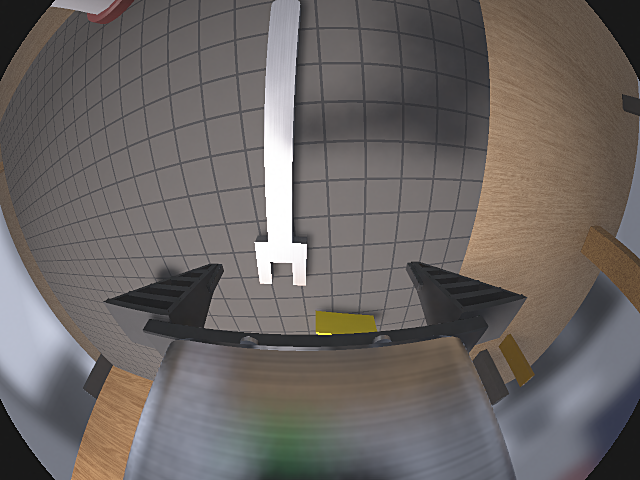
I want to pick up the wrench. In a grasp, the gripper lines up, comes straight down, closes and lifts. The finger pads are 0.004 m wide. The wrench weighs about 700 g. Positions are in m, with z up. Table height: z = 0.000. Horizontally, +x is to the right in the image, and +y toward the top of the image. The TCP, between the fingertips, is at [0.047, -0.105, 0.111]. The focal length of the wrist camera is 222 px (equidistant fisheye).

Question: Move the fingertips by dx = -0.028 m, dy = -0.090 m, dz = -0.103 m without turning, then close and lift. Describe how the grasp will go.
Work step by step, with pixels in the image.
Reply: Open fingertips: [250, 276] and [329, 276]
Their height above the table: 0.008 m
Way in: clear.
The fingers overlap it by 0.005 m from their tips.
Width at the pads: 0.048 m
Once gripped, the pads press on it head-on.
Weight: about 700 g
Center of mass: [279, 166], 0.115 m horizontally from the middle of where it's gripped
That's more twist than the pads can resist.
Answer: It swings in the fingers, since they grip too far from its center of mass.

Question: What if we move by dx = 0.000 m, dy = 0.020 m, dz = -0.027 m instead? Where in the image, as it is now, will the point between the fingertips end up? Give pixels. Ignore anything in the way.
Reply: [314, 203]

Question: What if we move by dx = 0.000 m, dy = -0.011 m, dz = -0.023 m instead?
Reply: [314, 258]

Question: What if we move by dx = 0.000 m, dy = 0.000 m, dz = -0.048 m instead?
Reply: [314, 221]

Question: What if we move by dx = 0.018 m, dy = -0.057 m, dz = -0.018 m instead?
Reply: [342, 317]
